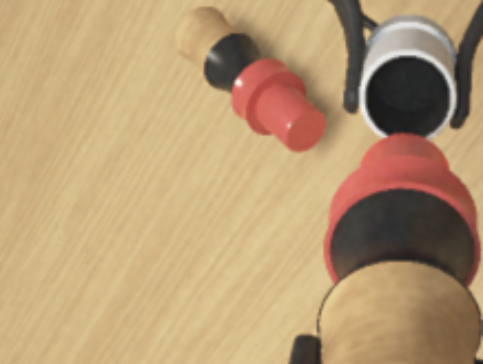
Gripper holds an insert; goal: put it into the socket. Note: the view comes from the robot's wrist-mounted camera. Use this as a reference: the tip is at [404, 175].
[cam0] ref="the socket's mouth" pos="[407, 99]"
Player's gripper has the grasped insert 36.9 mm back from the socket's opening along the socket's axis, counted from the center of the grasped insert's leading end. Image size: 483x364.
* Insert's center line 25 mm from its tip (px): [402, 228]
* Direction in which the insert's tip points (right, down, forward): [0.01, -0.58, 0.81]
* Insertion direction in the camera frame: [0.02, -0.53, 0.85]
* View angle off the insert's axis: 26°
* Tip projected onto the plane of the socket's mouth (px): [406, 122]
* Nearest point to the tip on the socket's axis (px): [405, 149]
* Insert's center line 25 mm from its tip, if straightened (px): [402, 221]

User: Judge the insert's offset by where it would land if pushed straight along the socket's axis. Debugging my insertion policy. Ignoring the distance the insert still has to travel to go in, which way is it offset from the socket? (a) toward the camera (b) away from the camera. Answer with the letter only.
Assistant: b

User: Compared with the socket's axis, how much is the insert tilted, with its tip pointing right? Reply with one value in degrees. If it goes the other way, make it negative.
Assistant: 0

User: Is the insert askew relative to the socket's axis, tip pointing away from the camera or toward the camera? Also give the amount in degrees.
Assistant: 4° toward

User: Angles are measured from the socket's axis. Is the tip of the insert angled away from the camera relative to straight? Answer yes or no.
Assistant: no
